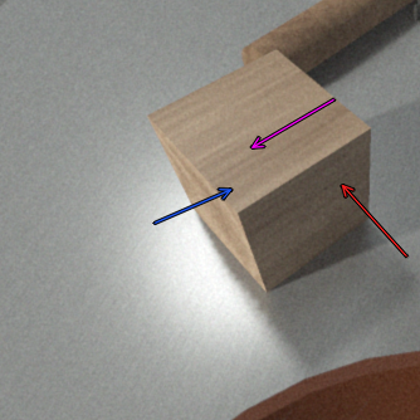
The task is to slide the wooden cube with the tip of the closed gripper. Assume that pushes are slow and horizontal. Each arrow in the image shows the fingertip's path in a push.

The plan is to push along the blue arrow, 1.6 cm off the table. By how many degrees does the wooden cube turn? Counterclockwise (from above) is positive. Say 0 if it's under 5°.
-29
